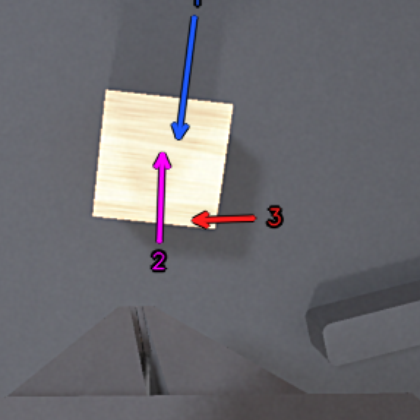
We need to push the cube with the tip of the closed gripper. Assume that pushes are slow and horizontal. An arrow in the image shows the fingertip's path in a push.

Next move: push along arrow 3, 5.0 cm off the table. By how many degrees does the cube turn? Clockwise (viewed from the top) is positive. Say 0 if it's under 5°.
17
